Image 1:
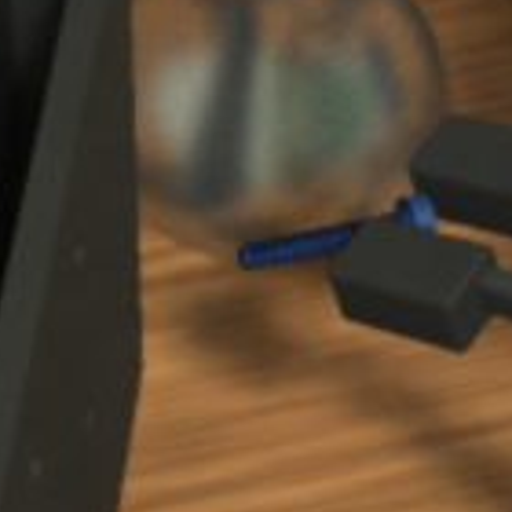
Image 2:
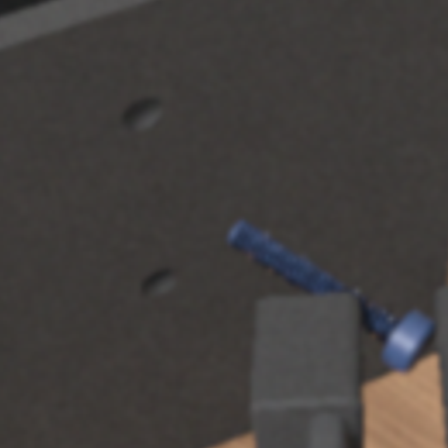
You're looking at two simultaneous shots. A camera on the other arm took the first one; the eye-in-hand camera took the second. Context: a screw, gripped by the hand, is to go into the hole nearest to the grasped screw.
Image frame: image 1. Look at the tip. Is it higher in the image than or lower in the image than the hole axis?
Higher
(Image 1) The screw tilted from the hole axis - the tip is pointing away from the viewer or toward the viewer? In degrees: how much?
Toward, 23°
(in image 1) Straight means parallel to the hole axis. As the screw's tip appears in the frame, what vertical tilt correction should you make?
Tip tilted up
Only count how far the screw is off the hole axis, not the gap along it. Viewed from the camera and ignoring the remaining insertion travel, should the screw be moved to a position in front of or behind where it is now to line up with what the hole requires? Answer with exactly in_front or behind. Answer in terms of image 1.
in_front
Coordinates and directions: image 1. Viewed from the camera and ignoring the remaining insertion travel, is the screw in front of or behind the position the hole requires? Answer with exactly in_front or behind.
behind
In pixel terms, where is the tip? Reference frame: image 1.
(241, 258)
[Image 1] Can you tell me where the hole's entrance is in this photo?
(78, 252)
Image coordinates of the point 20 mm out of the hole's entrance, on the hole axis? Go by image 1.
(268, 268)
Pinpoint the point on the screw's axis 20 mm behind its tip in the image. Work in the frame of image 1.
(415, 220)
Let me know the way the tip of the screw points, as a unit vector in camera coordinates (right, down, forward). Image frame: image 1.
[-0.95, 0.21, -0.21]
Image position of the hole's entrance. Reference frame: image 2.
(141, 114)
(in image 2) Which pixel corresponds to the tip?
(237, 232)
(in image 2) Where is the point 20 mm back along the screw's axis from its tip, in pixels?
(410, 343)
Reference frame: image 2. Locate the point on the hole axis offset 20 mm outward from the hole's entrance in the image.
(225, 253)
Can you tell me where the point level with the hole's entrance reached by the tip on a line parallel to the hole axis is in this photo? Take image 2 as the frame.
(166, 117)
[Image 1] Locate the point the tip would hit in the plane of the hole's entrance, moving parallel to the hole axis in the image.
(83, 245)
